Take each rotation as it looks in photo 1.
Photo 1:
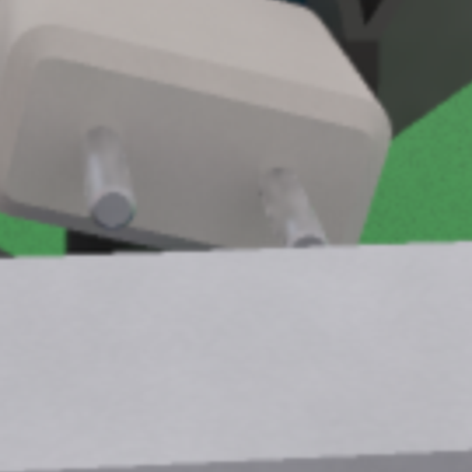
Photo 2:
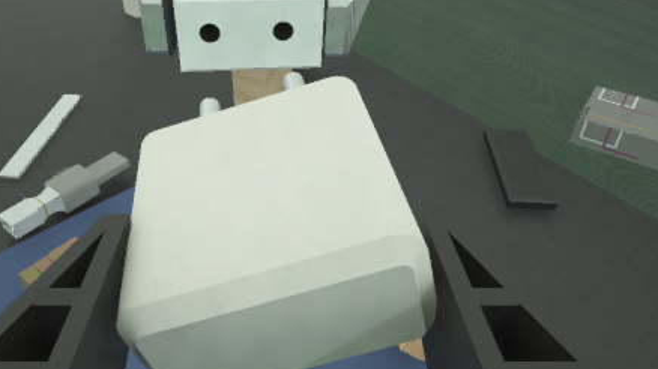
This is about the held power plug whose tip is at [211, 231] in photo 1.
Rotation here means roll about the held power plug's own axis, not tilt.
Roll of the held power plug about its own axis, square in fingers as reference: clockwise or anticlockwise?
Clockwise

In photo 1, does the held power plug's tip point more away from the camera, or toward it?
Toward
